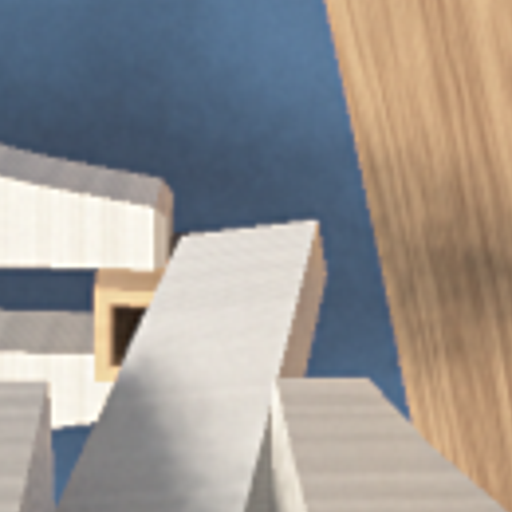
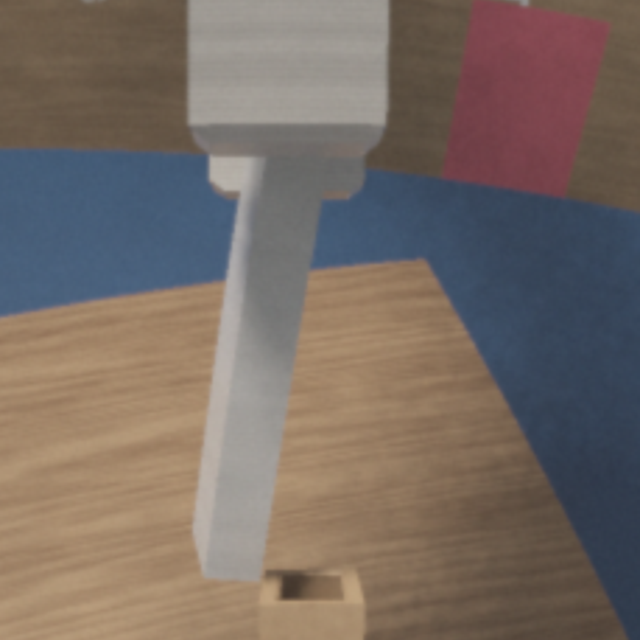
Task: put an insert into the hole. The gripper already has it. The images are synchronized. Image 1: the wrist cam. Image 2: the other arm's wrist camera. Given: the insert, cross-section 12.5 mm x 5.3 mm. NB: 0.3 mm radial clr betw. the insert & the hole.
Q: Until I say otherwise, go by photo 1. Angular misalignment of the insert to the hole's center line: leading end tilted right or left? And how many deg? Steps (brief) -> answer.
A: Leading end at (253, 254)
30 mm back along its center line: (198, 418)
If it were straight, that would be at (281, 359)
The difference has a component of 90.2 px left
At about 14.01 px/mm, that's 90.2 / 14.01 = 6.4 mm
Its back end leans asin(6.4 / 30) = 12° that way, so its leading end points right
So: Right, 12 deg
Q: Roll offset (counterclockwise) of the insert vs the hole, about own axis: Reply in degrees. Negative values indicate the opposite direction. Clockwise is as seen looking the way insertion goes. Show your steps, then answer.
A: Across its leading end, its midline runs from (187, 262) to (321, 247)
Matched to the hole, that would run from (185, 249) to (322, 260)
So it's rolled about 12° counterclockwise
So: +12
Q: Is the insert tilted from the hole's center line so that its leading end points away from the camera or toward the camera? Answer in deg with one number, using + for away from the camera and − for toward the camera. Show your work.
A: Leading end at (253, 254)
30 mm back along its center line: (198, 418)
If it were straight, that would be at (281, 359)
The difference has a component of 51.5 px away from the camera
At about 13.17 px/mm, that's 51.5 / 13.17 = 3.9 mm
Its back end leans asin(3.9 / 30) = 7° that way, so its leading end points toward the camera
So: -7
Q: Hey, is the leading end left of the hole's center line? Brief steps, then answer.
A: Leading end at (253, 254), hole at (181, 337)
Gap along the axis ≈ 1.8 mm
Pushed straight in, it lands at (252, 250)
Its miss has a component of 83.2 px right
Scale that way ≈ 10.78 px/mm
Offset = 83.2 / 10.78 = 7.7 mm
So: No
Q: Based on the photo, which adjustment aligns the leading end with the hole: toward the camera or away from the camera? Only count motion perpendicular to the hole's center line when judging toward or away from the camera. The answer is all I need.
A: Away
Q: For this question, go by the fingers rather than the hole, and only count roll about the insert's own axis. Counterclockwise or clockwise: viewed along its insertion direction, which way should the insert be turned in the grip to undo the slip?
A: It should be turned clockwise in the grip.
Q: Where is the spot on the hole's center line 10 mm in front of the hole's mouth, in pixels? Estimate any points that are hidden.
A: (183, 372)
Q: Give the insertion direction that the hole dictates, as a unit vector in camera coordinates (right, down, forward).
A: [-0.03, -0.33, 0.94]
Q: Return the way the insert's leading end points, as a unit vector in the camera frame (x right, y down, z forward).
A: [0.16, -0.48, 0.86]
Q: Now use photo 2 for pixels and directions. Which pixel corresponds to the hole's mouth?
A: (311, 585)
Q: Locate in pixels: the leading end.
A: (224, 554)
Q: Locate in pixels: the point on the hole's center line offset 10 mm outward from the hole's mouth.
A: (310, 477)
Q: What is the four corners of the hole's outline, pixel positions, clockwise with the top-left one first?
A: (281, 572), (340, 571), (344, 599), (277, 600)
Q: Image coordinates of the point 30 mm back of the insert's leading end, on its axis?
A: (269, 250)
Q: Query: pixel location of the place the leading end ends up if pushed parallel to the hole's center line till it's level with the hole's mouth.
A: (224, 573)
